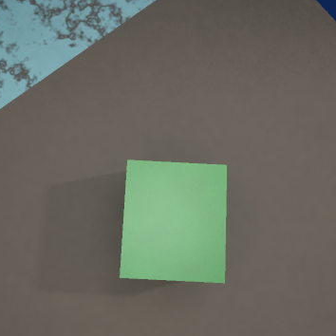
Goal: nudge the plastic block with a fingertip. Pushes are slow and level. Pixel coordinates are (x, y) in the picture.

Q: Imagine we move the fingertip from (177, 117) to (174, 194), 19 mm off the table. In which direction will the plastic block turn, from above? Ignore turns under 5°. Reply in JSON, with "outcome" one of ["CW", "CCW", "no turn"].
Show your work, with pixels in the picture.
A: In the picture, it goes mostly down.
The center of mass is at (172, 220).
The push's line passes through the center of mass.
Pushing down, through the center of mass, slides it with almost no turn.
Answer: {"outcome": "no turn"}
